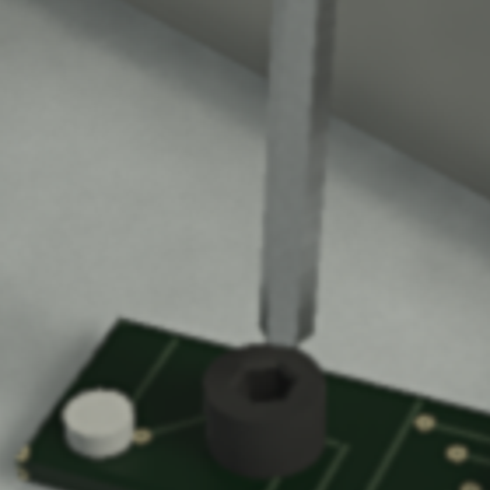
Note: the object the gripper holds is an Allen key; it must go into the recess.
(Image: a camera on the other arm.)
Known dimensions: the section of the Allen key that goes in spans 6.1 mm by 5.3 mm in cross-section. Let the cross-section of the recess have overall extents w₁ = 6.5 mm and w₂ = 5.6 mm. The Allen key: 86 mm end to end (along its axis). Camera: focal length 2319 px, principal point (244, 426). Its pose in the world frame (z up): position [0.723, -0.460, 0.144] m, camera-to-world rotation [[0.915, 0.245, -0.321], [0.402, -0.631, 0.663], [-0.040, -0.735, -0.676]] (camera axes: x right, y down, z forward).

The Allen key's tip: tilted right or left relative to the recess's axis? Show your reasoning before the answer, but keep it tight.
Tip at (286, 332)
30 mm back along its center line: (299, 90)
If it were straight, that would be at (277, 99)
The difference has a component of 22.8 px right
At about 10.18 px/mm, that's 22.8 / 10.18 = 2.2 mm
Its back end leans asin(2.2 / 30) = 4° that way, so its tip points left
Answer: left
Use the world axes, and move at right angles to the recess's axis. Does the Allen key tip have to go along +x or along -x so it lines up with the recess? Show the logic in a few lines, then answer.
Move right ≈ -2.6 mm, along [0.91, 0.42, 0.00]
Move to the far side ≈ 1.4 mm, along [-0.42, 0.91, 0.00]
x: -2.6 × 0.91 + 1.4 × -0.42 = -3.0 mm
Answer: -x
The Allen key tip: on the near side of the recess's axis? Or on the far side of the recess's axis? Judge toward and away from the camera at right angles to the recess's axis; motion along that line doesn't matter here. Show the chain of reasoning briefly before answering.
Tip at (286, 332), recess at (264, 381)
Gap along the axis ≈ 8.0 mm
Pushed straight in, it lands at (288, 388)
Its miss has a component of 8.3 px to the near side
Scale that way ≈ 6.07 px/mm
Offset = 8.3 / 6.07 = 1.4 mm
Answer: near side
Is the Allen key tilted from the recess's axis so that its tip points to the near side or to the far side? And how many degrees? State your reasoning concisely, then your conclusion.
If it were straight, the Allen key would be seen about 50° from end-on
It's seen about 53° from end-on
Its back end leans 53 - 50 = 3° to the far side, so its tip points to the near side
Answer: 3° to the near side
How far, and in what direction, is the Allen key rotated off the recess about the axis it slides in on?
17 degrees clockwise
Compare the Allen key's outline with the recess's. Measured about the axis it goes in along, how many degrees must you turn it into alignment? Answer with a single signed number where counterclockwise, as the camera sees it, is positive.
+17 degrees
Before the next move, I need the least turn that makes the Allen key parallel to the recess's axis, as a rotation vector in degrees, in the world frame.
[4, -3, 0]
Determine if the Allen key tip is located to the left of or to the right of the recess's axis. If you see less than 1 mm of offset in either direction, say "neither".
right
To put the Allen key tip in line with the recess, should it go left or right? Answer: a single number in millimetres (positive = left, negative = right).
2.6
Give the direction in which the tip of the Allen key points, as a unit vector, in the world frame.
[-0.05, -0.08, -1.00]
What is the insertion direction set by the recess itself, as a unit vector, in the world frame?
[0.00, 0.00, -1.00]
